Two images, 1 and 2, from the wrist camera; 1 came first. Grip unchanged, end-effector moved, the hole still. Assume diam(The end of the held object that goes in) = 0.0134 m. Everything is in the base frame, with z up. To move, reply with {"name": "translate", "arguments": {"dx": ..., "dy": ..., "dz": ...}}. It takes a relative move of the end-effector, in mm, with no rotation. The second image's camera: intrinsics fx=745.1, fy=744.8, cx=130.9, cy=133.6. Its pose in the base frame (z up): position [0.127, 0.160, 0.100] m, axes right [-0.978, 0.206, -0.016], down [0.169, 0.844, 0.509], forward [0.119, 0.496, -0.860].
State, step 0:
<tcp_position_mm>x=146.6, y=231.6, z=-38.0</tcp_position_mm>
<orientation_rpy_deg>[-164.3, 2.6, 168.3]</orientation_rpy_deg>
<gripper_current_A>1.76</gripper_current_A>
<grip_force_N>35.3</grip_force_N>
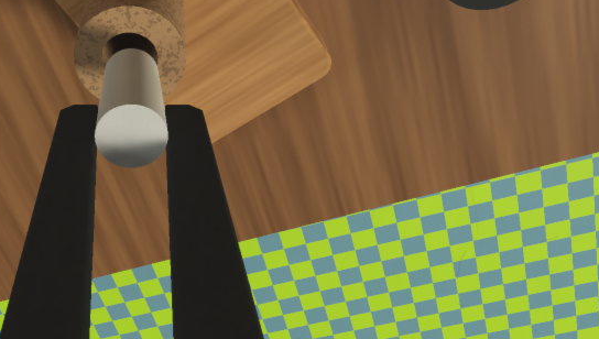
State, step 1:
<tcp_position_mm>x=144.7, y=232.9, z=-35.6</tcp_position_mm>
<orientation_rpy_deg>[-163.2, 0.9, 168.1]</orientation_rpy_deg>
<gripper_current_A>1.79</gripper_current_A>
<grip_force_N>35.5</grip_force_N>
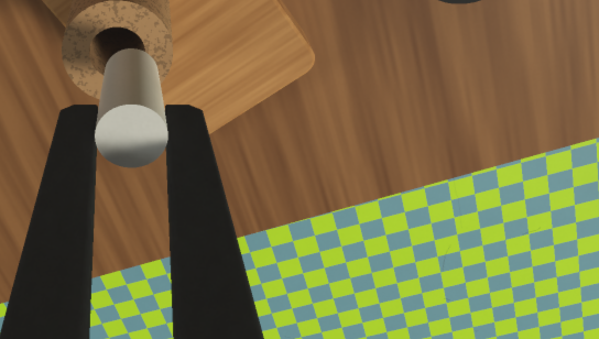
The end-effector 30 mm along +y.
{"name": "translate", "arguments": {"dx": 0.0, "dy": 30.0, "dz": 0.0}}
